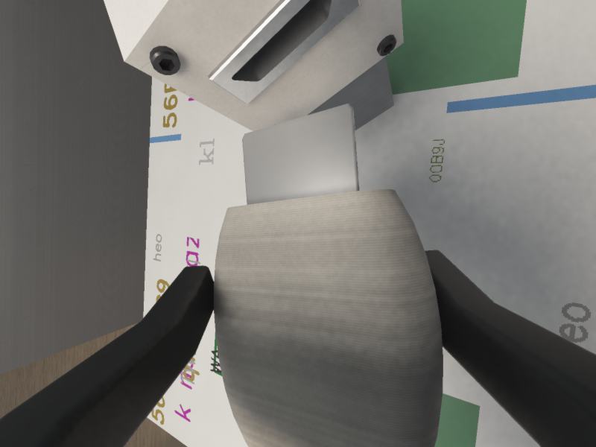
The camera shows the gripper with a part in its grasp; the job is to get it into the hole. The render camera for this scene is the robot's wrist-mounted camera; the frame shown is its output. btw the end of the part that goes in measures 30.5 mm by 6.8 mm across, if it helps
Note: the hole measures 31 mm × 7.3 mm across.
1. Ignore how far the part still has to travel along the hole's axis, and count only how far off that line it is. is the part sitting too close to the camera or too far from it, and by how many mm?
too far from the camera, 4 mm
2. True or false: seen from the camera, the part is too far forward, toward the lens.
False
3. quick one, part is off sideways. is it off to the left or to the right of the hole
to the left
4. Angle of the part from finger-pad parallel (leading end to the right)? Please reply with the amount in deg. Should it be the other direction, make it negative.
0
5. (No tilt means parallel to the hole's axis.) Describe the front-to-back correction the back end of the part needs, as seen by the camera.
Leaning toward the camera
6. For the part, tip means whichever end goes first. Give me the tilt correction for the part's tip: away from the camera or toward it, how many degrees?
Away from the camera, 5°
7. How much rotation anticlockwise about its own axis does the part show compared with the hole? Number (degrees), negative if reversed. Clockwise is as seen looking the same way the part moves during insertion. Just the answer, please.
0
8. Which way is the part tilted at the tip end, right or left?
Right
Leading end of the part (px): [296, 124]
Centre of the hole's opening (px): [283, 43]
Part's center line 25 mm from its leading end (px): [303, 221]
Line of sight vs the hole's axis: 45°
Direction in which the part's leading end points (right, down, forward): [-0.07, -1.00, 0.00]
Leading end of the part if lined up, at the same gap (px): [313, 103]
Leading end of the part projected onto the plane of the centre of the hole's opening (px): [270, 69]
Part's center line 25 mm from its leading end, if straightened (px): [337, 211]
